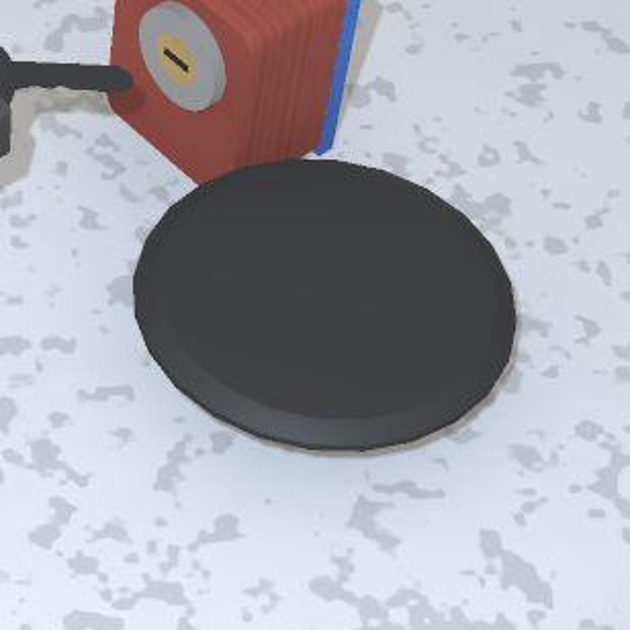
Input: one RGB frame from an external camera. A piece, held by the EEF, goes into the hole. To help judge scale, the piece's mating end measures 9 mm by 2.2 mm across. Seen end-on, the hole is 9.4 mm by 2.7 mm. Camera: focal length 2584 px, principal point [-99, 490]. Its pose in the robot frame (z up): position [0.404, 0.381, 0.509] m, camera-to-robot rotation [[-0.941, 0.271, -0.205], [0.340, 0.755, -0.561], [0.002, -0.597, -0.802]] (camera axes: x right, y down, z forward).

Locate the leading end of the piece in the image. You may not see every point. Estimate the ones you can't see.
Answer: [131, 81]
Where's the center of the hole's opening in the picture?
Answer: [176, 59]
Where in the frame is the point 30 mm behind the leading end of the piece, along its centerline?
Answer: [18, 76]
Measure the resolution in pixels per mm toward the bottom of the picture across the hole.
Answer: 3.8
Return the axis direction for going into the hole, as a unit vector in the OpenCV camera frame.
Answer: [0.79, -0.49, 0.37]
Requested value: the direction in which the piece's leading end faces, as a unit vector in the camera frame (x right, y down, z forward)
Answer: [0.98, 0.01, 0.21]
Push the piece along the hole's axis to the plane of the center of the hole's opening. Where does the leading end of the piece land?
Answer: [193, 46]
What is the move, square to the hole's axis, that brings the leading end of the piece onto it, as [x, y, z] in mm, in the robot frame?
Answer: [1.7, -5.3, -8.9]
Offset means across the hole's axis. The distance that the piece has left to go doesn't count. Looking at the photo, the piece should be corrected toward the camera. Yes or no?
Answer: No
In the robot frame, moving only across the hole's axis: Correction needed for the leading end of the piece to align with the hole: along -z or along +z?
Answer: -z
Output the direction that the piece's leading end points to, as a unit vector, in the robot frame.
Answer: [-0.96, 0.22, -0.17]
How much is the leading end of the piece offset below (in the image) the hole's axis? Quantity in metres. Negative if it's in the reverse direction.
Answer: -0.001
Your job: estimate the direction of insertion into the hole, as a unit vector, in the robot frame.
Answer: [-0.95, -0.31, 0.00]
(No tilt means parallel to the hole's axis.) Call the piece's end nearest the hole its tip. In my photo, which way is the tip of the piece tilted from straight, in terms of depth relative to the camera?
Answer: Toward the camera
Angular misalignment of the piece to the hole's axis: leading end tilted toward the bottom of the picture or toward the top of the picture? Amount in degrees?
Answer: Down, 31 deg
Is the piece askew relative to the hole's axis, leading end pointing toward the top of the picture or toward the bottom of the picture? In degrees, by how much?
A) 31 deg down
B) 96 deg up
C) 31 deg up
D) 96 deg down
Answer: A
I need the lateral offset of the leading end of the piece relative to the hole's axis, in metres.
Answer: 0.011 m
